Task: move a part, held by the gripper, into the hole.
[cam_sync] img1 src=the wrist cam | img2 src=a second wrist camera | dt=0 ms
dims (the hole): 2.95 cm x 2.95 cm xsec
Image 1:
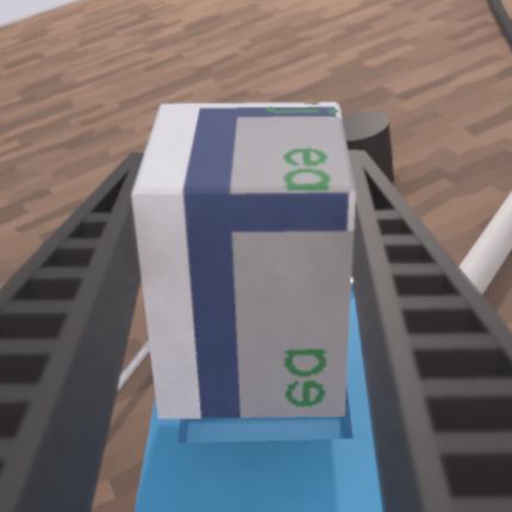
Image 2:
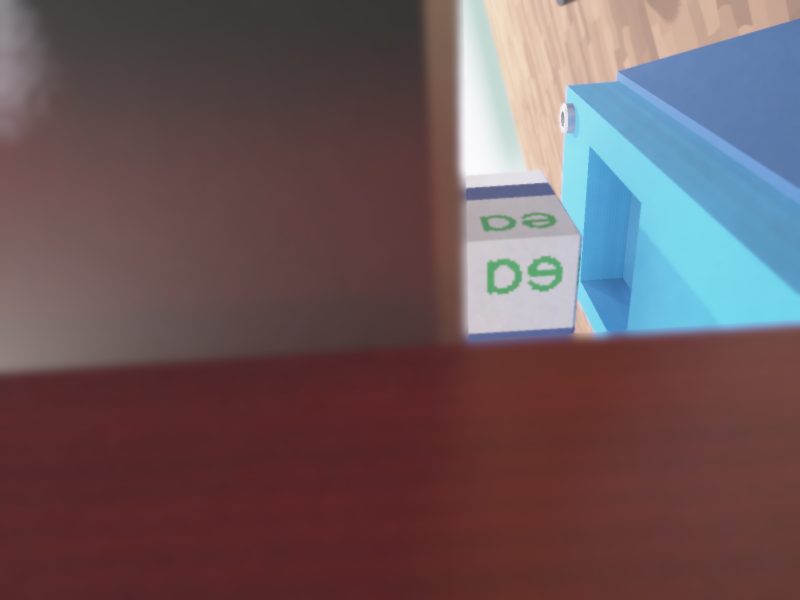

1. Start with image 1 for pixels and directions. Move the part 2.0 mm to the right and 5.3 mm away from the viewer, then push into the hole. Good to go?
Yes. It's already straight, so go ahead.
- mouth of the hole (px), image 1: (265, 379)
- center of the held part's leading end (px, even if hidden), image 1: (253, 357)
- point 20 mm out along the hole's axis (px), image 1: (262, 291)
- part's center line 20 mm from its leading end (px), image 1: (250, 260)
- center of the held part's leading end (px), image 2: (556, 275)
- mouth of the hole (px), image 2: (605, 248)
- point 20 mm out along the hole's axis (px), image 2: (495, 257)
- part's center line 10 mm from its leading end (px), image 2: (499, 278)
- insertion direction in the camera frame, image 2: [1.00, -0.08, -0.03]
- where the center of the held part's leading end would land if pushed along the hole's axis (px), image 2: (613, 270)
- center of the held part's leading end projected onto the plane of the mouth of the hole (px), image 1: (255, 400)
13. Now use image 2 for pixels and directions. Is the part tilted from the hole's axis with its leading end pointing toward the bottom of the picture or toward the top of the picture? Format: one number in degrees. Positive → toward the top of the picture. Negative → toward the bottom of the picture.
-0.7
